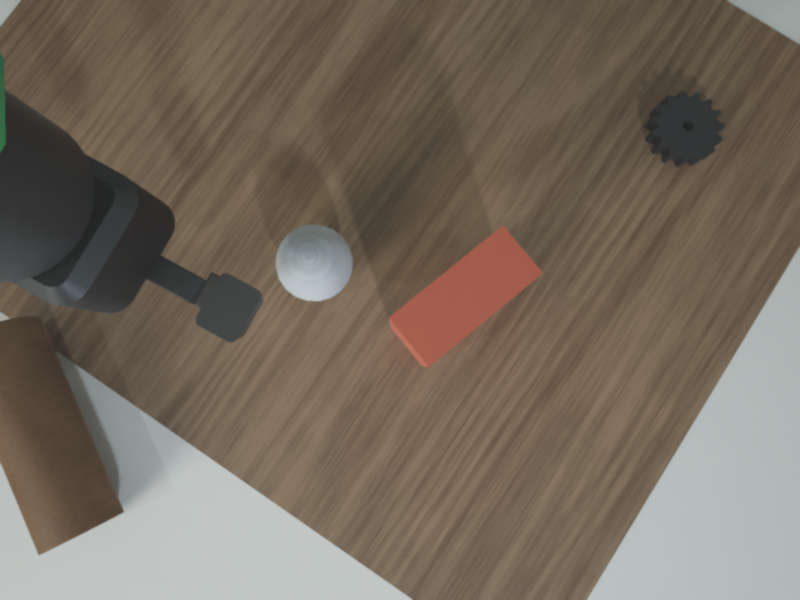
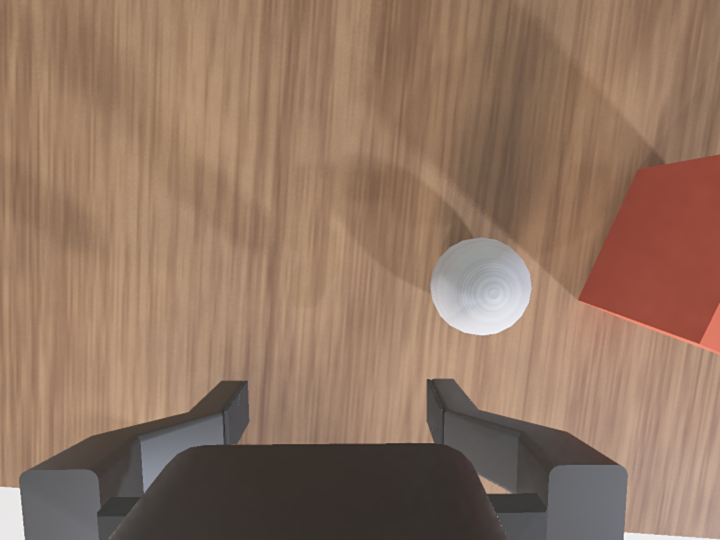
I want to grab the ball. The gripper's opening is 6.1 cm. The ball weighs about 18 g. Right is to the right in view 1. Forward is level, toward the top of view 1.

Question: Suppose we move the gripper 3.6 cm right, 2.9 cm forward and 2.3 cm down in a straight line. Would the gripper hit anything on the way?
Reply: Yes.
